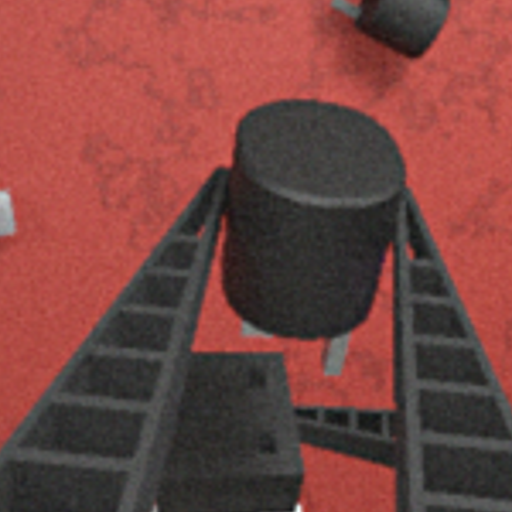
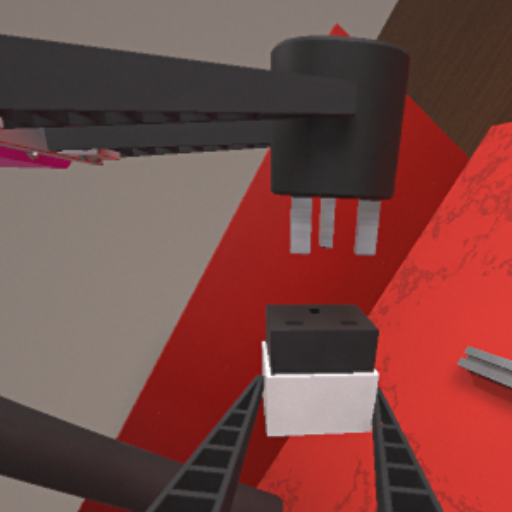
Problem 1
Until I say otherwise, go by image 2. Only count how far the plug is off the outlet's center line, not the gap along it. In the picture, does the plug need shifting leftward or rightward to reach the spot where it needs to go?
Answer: It needs shifting leftward.
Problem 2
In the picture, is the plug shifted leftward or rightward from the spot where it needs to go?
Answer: It's shifted rightward.
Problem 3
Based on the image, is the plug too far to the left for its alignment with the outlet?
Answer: No
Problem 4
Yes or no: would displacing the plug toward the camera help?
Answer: No
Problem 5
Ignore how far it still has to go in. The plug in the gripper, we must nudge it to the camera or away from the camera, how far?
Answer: Away from the camera, 12 mm.
